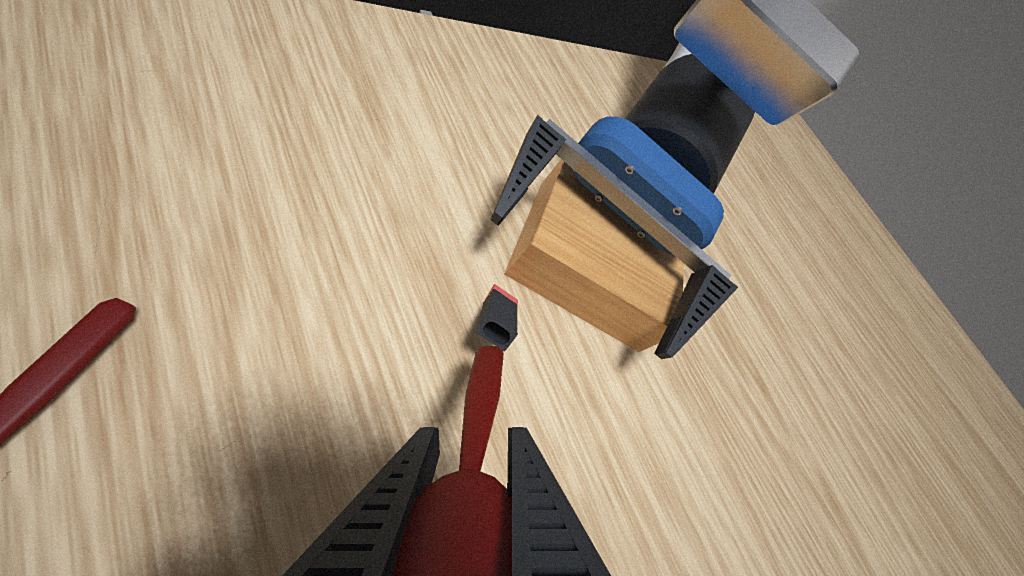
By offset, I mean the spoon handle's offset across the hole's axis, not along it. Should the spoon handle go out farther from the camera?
No

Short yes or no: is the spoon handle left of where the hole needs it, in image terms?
Yes

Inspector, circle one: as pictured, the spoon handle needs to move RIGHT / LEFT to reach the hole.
Right

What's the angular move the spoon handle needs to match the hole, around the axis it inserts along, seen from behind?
36 degrees clockwise

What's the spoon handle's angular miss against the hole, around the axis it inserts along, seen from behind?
36 degrees counterclockwise

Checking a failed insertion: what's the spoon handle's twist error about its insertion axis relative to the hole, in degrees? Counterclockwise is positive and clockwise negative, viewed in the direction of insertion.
36°
